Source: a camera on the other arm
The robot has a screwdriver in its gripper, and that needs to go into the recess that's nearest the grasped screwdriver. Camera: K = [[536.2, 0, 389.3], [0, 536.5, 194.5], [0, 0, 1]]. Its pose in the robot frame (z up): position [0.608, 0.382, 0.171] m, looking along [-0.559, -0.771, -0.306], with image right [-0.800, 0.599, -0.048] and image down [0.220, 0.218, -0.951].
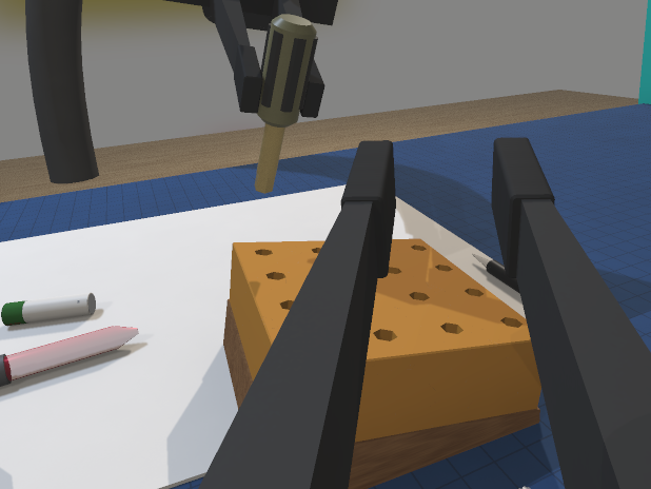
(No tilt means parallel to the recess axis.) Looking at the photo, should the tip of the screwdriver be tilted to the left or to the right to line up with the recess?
To the right.
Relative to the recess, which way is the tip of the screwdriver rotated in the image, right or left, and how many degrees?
Left, 5.9 degrees
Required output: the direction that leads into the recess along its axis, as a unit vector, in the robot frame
[0.18, -0.04, -0.98]
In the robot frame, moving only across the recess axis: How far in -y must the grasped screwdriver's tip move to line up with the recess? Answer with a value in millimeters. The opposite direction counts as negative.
-2.7
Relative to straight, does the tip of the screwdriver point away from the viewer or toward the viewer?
away
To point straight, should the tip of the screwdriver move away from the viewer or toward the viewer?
toward
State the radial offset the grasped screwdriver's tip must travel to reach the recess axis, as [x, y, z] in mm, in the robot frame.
[-1.5, 2.7, -0.4]
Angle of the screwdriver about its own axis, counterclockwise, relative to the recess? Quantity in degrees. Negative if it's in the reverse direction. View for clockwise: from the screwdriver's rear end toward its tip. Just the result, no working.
0.0
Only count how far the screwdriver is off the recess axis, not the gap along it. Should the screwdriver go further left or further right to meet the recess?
right
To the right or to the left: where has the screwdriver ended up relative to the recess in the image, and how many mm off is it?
To the left, 2.6 mm
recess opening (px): (263, 252)
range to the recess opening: 29.3 cm
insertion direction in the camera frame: [-0.12, 0.96, 0.24]
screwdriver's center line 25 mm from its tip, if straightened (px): (266, 141)
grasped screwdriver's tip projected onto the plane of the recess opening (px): (259, 250)
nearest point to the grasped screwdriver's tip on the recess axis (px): (268, 190)
